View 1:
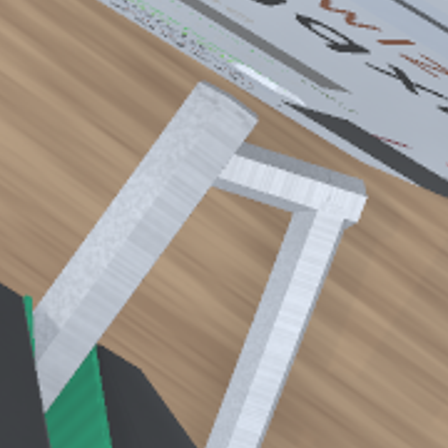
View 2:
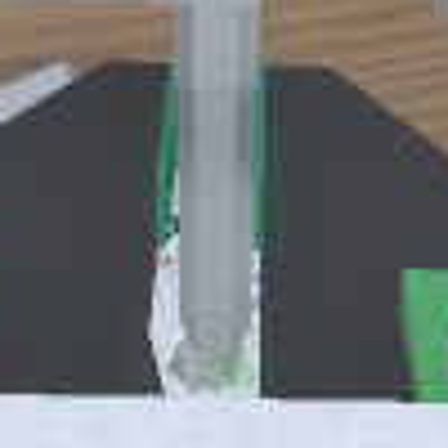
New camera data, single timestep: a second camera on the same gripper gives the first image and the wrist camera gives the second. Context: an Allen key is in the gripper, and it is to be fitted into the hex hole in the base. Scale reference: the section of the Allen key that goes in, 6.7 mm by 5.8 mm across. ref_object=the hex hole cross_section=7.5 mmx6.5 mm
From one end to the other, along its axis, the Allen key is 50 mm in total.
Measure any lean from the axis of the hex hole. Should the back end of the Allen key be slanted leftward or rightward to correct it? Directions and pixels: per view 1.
It should be slanted rightward.

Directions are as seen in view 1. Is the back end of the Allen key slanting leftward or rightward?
It slants leftward.

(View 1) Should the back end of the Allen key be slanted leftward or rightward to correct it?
It should be slanted rightward.

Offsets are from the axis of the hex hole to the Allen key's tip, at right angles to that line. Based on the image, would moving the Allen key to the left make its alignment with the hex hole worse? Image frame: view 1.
Yes

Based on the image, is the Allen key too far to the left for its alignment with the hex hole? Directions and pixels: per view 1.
Yes

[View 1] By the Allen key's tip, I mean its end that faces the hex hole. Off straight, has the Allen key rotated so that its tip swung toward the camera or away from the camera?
Away from the camera
